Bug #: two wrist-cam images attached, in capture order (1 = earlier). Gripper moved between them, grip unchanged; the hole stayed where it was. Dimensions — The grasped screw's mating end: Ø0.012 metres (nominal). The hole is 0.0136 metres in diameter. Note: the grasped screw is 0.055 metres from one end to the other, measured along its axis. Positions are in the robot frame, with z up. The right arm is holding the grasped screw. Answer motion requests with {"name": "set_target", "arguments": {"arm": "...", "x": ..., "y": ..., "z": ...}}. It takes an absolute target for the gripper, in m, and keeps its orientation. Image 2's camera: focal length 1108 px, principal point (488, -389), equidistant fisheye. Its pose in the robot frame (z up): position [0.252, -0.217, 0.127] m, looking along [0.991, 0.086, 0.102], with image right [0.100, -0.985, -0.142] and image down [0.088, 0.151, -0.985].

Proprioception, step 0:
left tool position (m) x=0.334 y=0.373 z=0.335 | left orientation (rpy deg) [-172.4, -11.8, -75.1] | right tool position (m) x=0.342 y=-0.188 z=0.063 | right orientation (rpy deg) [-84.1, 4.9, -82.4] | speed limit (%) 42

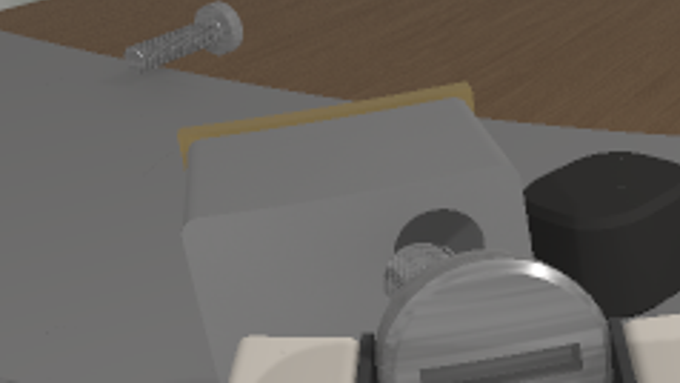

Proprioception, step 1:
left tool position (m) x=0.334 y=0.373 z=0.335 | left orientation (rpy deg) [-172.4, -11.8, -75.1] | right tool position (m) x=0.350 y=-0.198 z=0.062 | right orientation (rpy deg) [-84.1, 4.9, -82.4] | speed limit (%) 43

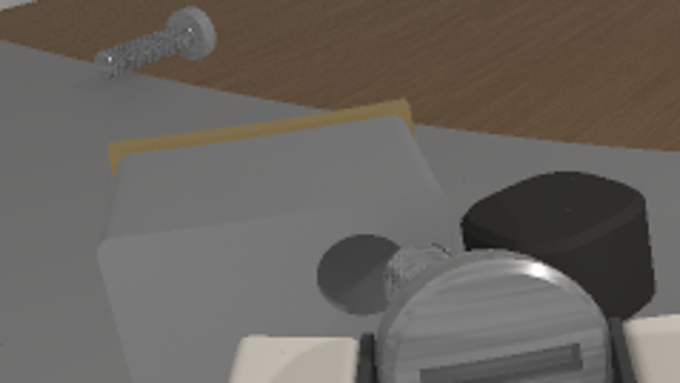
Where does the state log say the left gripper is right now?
x=0.334 y=0.373 z=0.335

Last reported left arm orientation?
[-172.4, -11.8, -75.1]

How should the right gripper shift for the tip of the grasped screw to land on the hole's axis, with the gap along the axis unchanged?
{"name": "set_target", "arguments": {"arm": "right", "x": 0.347, "y": -0.190, "z": 0.064}}

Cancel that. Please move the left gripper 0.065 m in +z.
{"name": "set_target", "arguments": {"arm": "left", "x": 0.334, "y": 0.373, "z": 0.400}}
